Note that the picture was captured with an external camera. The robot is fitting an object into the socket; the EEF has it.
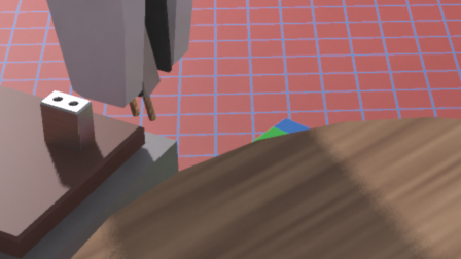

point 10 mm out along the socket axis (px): (60, 54)

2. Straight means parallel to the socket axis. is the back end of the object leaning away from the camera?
no

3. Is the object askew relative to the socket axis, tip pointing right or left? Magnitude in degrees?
9 degrees right

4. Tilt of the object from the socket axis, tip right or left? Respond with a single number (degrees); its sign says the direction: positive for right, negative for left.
9
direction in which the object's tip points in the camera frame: [0.09, 0.69, 0.72]

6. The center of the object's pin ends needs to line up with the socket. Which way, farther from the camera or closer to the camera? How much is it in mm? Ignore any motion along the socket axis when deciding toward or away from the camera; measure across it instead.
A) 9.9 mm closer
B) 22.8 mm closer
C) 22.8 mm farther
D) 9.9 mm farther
D
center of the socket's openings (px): (65, 101)
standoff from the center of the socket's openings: 1.6 mm
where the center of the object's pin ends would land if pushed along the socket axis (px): (144, 123)
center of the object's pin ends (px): (144, 116)

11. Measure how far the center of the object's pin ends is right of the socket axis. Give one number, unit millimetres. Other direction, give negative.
13.8
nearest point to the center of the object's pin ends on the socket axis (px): (64, 93)
